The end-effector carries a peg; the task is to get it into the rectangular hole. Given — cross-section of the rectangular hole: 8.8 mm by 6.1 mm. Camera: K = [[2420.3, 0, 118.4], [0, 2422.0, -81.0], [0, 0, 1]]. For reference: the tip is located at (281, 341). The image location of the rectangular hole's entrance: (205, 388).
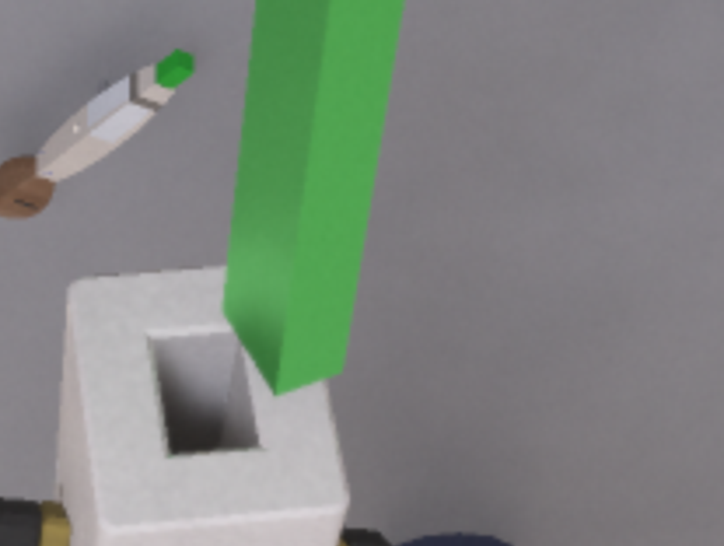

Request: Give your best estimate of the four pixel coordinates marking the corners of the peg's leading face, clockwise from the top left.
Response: (221, 311), (287, 288), (342, 372), (275, 397)

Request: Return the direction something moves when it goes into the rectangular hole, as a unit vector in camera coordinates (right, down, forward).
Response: [-0.05, 0.64, 0.77]

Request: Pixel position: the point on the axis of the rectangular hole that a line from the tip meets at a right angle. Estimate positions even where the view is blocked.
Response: (210, 358)

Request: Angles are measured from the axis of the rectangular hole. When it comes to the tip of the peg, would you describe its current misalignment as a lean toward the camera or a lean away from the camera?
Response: Toward

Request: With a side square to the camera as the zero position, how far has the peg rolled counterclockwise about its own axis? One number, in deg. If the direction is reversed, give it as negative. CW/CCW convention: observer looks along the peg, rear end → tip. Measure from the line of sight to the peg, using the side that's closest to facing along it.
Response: 34

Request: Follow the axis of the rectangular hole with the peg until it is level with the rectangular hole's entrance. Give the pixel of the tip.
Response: (275, 371)

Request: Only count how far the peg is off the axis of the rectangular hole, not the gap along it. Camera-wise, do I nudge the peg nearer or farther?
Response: nearer

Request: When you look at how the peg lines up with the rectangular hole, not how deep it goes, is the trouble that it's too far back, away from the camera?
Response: Yes

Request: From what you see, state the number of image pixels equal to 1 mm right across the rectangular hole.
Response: 14.8

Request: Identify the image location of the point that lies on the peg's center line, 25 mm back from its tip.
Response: (317, 79)

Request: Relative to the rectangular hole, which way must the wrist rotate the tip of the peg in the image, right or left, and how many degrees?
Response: Left, 2 degrees

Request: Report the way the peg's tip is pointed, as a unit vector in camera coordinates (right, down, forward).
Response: [-0.04, 0.74, 0.67]

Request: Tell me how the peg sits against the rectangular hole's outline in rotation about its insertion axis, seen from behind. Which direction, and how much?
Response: Counterclockwise, 17 degrees

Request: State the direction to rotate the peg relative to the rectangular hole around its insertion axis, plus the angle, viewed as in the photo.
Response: clockwise, 17°

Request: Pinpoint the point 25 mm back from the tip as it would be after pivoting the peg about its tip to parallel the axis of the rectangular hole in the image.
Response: (325, 127)

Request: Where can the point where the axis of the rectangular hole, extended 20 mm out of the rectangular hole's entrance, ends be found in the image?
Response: (231, 229)

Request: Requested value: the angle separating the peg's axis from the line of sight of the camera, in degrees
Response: 39 deg
